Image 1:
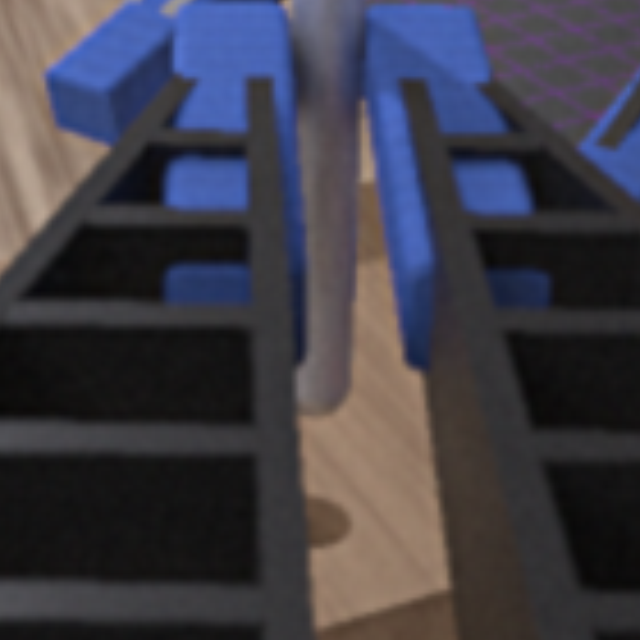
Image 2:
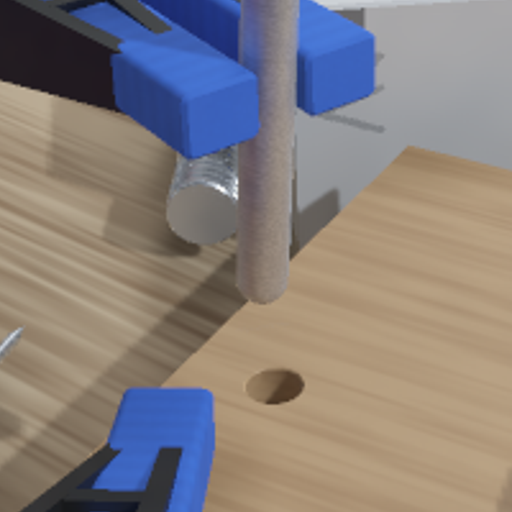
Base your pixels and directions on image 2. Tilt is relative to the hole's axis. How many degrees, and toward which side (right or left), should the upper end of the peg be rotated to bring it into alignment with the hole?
3.3° to the left
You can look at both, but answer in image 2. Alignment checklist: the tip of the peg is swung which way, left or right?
left
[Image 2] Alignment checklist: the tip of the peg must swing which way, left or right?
right
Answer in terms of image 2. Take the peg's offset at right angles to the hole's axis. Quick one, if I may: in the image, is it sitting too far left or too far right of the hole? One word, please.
left
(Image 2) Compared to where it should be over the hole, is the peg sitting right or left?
left
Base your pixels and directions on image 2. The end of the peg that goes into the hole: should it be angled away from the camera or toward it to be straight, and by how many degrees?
Toward the camera, 7.1°
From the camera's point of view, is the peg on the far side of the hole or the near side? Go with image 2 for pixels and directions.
The far side
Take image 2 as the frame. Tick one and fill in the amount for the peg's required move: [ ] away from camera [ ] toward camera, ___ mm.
Toward camera, 1.6 mm
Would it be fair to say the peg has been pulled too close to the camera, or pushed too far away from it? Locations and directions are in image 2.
pushed
